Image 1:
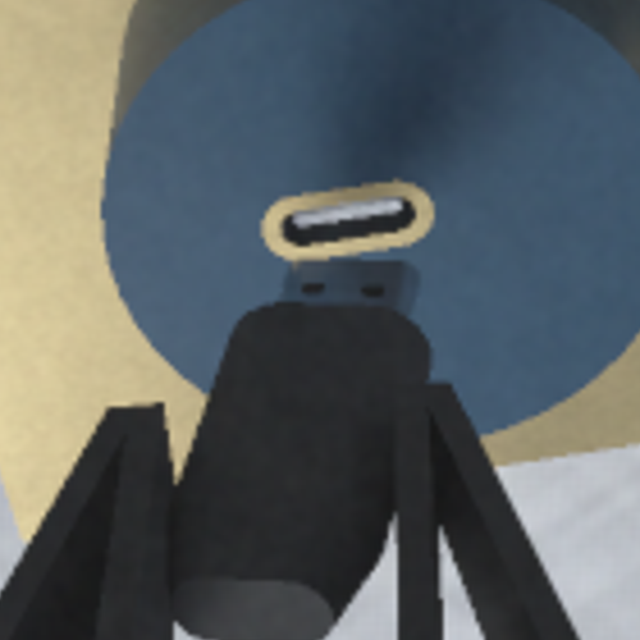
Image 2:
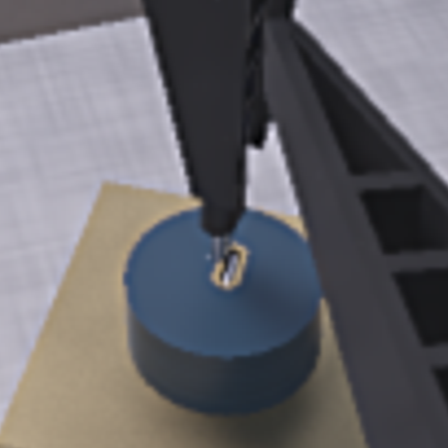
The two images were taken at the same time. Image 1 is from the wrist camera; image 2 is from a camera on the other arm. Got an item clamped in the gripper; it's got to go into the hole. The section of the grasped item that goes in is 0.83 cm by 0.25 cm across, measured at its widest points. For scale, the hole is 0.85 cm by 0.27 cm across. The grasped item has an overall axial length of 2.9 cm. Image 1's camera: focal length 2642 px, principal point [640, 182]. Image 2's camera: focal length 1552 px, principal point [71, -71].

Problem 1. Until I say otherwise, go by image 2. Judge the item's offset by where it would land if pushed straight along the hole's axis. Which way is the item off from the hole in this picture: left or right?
left

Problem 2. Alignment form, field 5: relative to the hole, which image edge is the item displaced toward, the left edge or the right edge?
Left edge

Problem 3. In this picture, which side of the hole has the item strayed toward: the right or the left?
It has strayed toward the left.

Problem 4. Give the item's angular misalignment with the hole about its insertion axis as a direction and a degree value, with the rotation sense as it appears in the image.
clockwise 5 deg

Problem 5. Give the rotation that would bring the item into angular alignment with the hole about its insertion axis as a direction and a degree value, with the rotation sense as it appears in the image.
anticlockwise 5 deg

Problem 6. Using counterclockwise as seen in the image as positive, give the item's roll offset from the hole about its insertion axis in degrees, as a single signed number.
-5

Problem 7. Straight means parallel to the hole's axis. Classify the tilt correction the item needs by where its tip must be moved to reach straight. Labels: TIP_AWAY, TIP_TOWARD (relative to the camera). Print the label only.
TIP_AWAY

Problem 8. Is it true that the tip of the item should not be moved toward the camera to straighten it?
Yes
